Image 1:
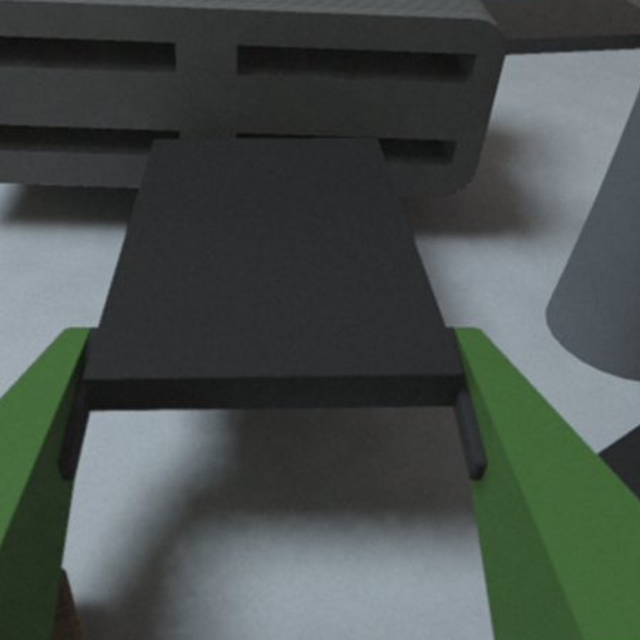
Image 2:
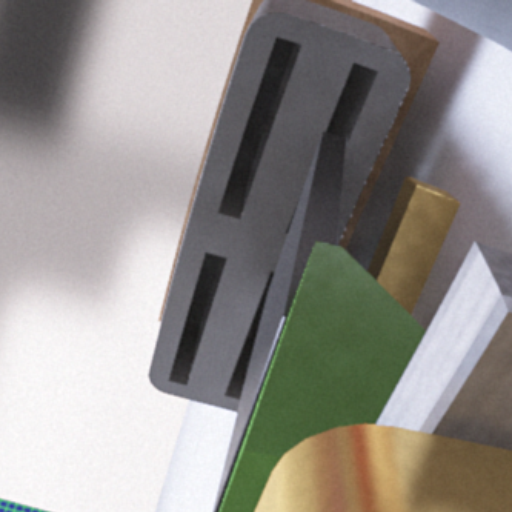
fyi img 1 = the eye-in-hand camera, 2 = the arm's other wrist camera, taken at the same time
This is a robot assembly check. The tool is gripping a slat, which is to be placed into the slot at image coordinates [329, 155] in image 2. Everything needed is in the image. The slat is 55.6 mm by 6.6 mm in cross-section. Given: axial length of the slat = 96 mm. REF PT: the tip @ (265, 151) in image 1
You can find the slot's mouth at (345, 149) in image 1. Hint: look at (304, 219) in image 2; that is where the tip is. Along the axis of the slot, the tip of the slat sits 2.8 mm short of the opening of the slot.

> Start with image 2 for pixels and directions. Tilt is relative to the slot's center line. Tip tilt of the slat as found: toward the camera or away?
As found, the tip is tilted 2.3° away from the camera.
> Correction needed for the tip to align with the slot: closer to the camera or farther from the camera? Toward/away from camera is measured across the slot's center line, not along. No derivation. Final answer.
Closer
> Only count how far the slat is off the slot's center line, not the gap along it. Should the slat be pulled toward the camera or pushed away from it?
pulled
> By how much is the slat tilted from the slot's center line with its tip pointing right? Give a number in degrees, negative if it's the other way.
4.5
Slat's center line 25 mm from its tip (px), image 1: (267, 193)
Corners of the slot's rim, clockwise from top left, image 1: (236, 132), (457, 140), (451, 166), (236, 158)
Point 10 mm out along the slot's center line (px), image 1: (349, 168)
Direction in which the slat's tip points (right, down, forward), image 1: [-0.02, -0.62, 0.78]
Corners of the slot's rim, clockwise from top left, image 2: (353, 62), (378, 71), (307, 240), (285, 233)
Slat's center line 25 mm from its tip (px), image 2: (296, 258)
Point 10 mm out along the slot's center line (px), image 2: (330, 168)
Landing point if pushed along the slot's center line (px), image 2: (304, 215)
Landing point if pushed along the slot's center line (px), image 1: (265, 146)
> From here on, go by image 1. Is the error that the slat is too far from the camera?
No
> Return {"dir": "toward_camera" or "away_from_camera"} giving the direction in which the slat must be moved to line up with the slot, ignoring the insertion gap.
{"dir": "away_from_camera"}
